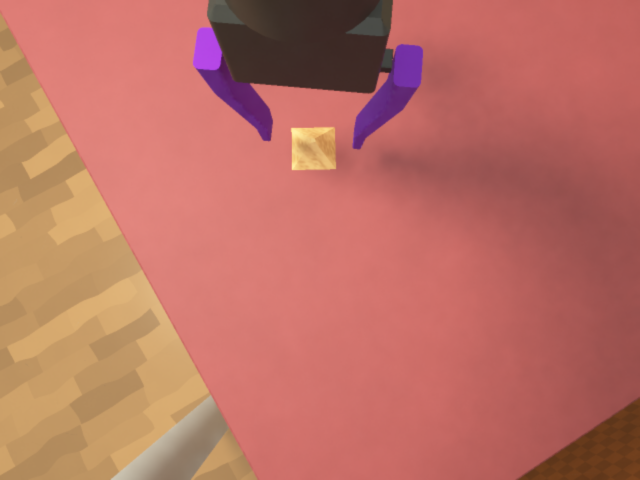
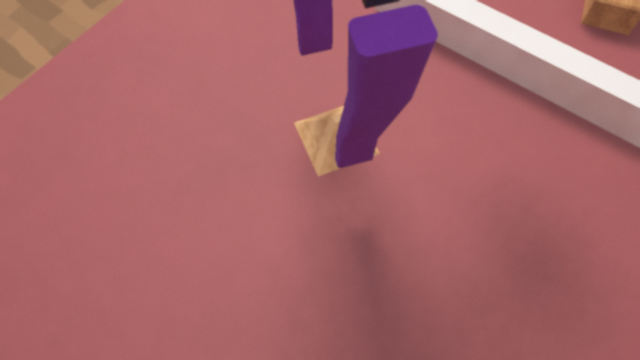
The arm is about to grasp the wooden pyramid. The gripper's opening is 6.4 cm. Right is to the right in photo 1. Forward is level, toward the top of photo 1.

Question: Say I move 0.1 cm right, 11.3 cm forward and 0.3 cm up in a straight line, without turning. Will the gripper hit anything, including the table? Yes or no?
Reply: No
